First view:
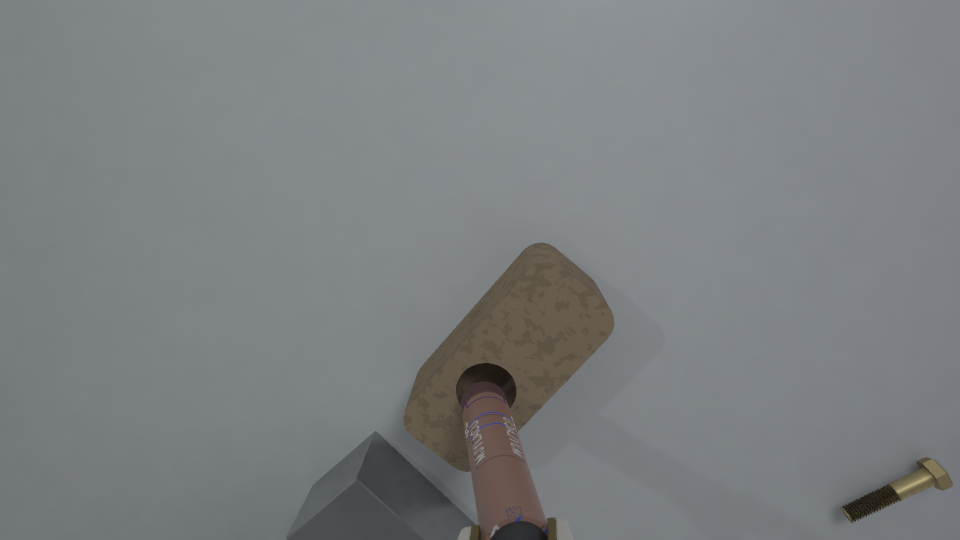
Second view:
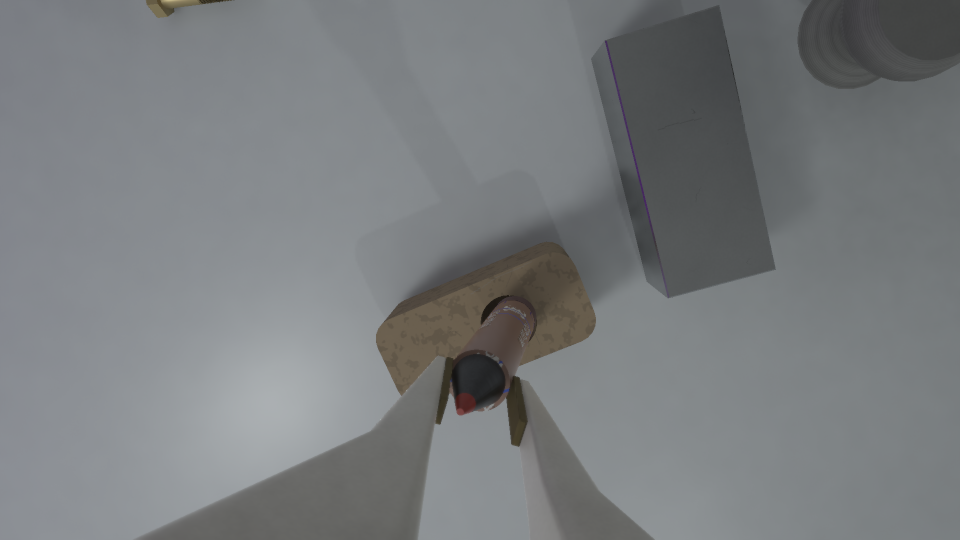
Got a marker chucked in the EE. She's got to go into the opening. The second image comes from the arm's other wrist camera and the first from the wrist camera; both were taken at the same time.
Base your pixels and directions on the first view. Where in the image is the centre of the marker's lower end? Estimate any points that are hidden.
(483, 401)

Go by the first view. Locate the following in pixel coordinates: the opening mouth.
(486, 391)

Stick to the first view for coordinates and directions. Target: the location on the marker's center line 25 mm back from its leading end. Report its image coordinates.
(491, 434)

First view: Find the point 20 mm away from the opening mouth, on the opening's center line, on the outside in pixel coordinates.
(484, 417)

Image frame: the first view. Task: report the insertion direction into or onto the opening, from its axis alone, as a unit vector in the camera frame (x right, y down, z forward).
[0.04, -0.26, 0.97]

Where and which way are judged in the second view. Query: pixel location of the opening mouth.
(508, 322)

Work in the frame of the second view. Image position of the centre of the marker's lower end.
(515, 316)

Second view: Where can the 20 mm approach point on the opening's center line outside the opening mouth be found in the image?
(508, 336)

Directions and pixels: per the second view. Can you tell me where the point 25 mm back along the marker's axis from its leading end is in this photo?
(506, 331)

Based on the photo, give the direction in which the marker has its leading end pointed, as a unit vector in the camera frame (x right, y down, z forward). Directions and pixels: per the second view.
[0.18, -0.14, 0.97]

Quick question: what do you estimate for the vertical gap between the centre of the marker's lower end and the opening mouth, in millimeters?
1

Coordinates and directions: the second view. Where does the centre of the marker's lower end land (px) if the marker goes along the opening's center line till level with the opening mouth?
(515, 315)

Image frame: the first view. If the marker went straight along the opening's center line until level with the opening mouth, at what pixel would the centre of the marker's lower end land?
(483, 400)

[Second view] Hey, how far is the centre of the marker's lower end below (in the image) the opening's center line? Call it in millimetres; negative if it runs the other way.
-3

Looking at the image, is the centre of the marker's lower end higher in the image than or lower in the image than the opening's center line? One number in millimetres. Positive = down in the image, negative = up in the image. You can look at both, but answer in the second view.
-3

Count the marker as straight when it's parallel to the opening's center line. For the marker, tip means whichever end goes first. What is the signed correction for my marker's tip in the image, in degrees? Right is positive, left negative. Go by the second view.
-7.9°

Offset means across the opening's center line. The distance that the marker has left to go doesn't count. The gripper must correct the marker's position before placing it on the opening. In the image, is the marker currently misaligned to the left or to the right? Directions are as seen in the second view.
To the right

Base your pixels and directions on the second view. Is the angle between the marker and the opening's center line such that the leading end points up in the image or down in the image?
down

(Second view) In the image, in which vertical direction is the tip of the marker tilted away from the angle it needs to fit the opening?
Down

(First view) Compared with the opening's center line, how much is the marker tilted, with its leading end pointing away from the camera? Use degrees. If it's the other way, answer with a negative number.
+2.5

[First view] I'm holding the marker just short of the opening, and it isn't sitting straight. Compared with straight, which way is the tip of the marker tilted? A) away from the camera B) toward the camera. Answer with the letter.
A
